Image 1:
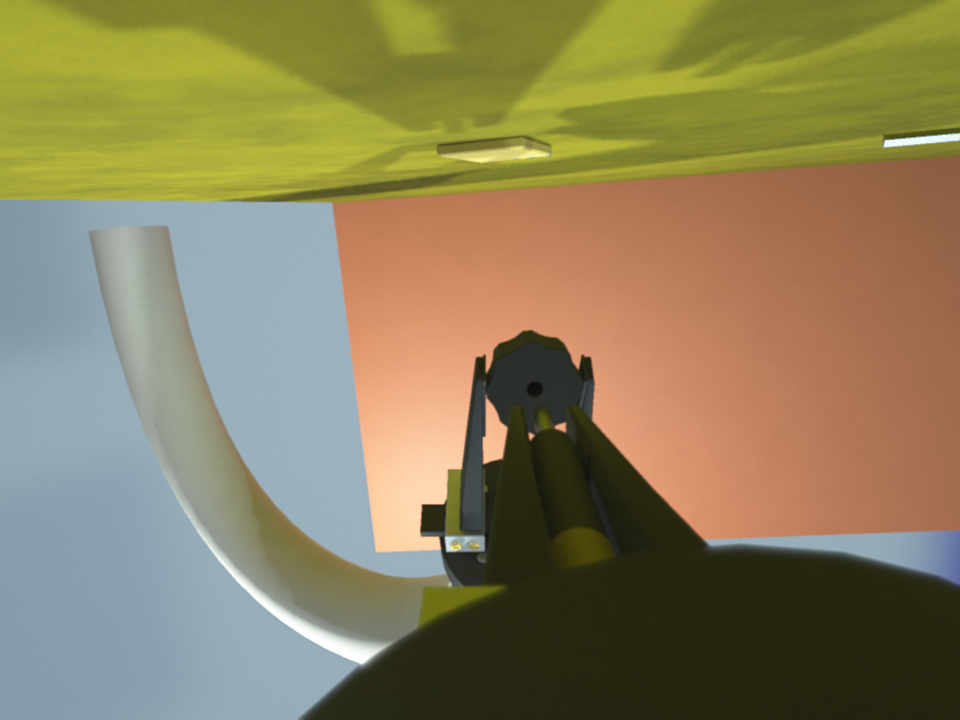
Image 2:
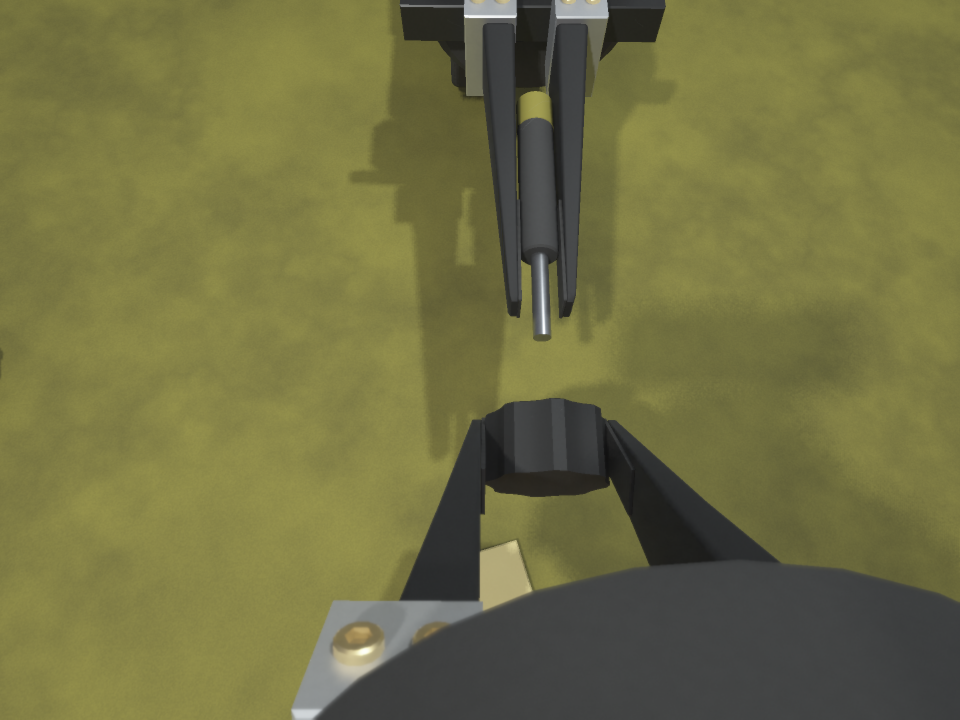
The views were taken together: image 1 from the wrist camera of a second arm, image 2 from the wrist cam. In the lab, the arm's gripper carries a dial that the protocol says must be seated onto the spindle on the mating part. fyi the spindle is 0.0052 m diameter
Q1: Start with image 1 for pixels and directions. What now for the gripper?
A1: It's lined up and straight, so guide it straight on.
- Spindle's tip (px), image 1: (541, 413)
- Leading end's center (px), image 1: (534, 389)
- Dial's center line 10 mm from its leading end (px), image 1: (532, 380)
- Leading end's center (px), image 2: (545, 418)
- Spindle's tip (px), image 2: (542, 337)
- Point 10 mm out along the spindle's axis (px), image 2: (543, 370)
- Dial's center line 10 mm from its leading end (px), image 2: (546, 454)
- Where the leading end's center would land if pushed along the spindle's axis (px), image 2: (542, 337)
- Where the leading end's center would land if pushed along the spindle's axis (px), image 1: (541, 413)
